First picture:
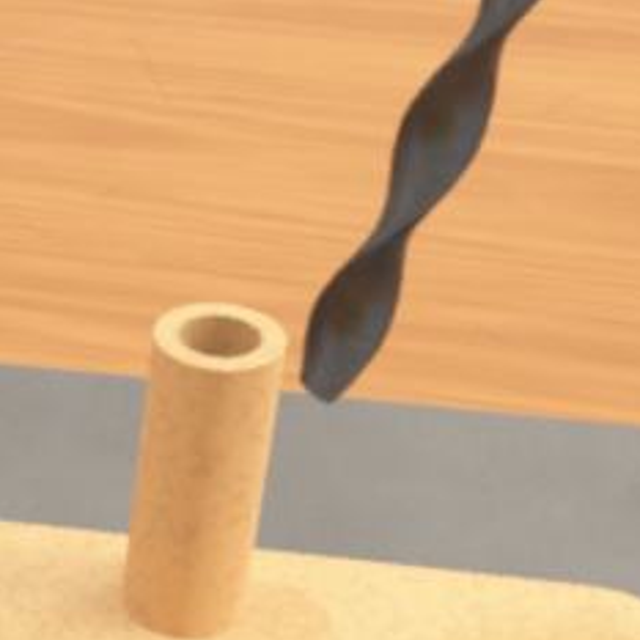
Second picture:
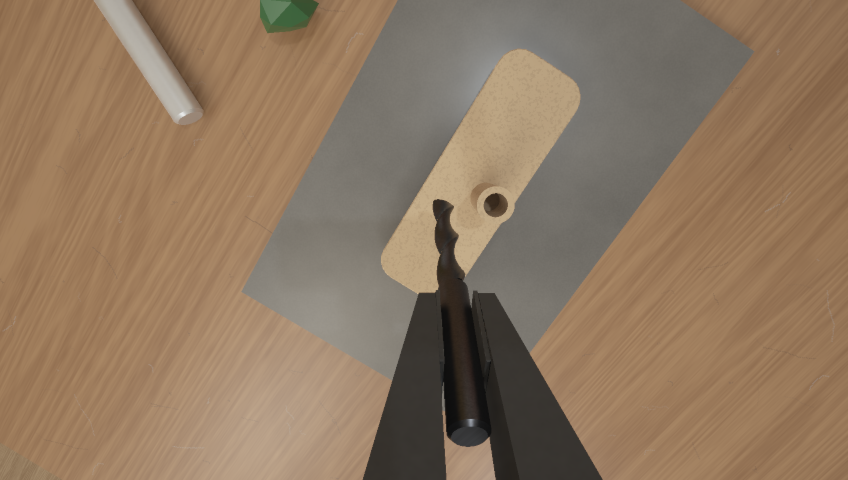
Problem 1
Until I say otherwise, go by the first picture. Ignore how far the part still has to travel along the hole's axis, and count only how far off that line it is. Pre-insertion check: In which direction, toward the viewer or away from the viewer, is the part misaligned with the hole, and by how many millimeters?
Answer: Toward the viewer, 15.8 mm

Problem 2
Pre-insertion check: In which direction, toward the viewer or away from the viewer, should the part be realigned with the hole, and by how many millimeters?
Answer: Away from the viewer, 15.8 mm

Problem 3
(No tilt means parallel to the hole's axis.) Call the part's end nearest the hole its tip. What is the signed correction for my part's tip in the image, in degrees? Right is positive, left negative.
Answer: 16°

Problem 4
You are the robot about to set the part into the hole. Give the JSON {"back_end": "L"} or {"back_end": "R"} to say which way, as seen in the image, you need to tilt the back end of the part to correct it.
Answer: {"back_end": "L"}

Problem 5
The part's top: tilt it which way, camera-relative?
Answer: Toward the camera.

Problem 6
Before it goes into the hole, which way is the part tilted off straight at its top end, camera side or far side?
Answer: Far side

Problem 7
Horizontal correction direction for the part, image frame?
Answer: left
